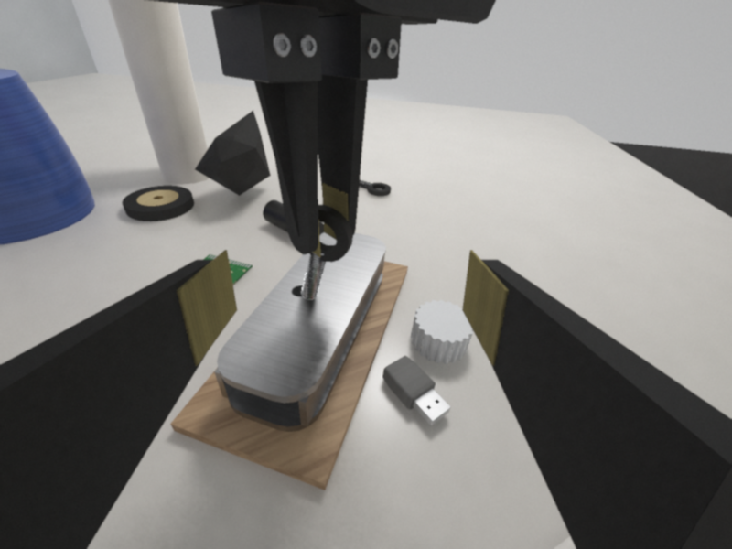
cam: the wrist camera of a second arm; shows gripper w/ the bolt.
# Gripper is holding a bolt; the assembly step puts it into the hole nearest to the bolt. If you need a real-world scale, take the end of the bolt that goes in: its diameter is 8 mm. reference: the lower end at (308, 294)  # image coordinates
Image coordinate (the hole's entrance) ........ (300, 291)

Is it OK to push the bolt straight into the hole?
Not yet. Swing the bolt's rear end 11.4 degrees left and 8.0 degrees farther from the camera, pivoting on its lower end. Move the bolt 4 mm left and 5 mm farther from the camera. Then guide it straight in.

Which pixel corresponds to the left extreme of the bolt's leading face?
(301, 294)

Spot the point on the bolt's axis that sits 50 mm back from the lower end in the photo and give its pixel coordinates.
(329, 213)

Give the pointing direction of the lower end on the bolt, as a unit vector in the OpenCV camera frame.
[-0.28, 0.70, 0.66]

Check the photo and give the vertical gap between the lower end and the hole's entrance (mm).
1 mm

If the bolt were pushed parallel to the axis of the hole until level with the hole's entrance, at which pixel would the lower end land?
(309, 296)
